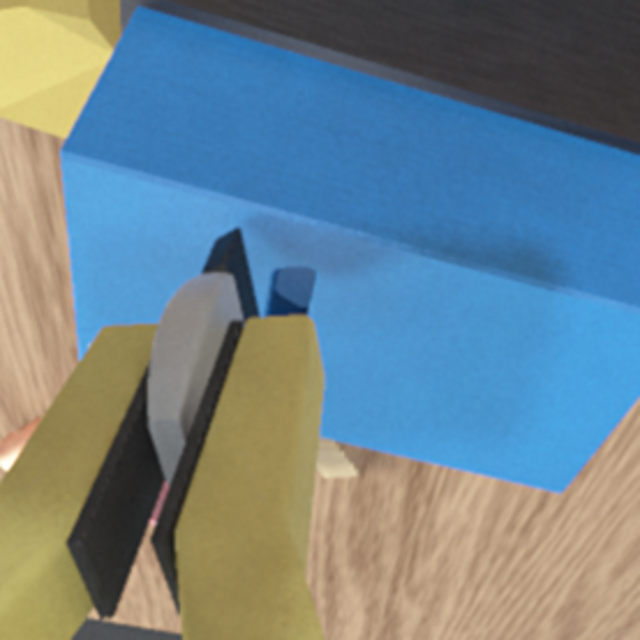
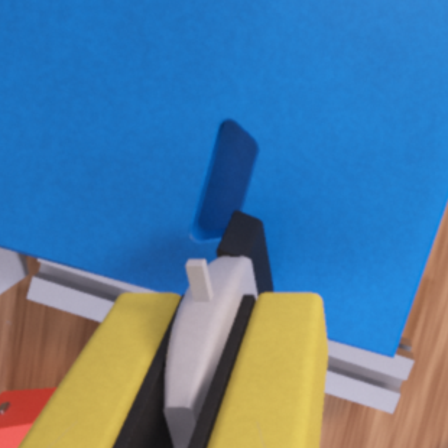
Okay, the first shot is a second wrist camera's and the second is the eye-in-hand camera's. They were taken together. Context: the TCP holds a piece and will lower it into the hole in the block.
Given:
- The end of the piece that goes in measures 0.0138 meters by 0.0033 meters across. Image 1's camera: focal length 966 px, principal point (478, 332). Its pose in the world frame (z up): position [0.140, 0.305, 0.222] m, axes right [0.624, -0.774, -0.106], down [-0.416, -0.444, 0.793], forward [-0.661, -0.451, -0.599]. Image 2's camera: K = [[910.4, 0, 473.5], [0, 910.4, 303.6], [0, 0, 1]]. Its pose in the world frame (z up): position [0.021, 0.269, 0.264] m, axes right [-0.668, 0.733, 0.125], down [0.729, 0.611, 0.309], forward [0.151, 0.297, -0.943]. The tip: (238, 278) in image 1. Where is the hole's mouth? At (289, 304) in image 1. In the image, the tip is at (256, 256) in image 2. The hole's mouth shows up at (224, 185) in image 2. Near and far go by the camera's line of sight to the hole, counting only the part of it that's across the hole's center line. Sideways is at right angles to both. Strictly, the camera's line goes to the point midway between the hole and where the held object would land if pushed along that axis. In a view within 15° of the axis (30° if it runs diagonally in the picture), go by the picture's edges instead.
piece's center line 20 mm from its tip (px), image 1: (201, 381)
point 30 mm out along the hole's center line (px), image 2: (181, 245)
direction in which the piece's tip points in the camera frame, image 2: [0.02, -0.60, 0.80]
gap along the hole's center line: 3 mm
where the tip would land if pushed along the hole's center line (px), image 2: (258, 249)
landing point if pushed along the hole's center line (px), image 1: (245, 258)
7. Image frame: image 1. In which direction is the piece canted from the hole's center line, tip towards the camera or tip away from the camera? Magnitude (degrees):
21° away
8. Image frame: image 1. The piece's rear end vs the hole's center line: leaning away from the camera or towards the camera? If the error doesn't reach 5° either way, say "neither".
towards
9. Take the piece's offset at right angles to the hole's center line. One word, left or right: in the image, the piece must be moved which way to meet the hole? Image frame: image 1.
right
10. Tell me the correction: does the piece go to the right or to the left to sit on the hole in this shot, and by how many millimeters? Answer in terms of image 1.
To the right, 7 millimeters
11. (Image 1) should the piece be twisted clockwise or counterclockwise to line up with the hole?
clockwise
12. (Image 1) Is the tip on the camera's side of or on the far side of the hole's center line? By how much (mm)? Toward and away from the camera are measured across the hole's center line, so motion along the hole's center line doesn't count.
6 mm to the camera's side
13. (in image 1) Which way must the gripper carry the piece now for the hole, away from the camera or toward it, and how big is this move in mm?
Away from the camera, 6 mm.
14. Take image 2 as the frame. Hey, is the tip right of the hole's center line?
yes
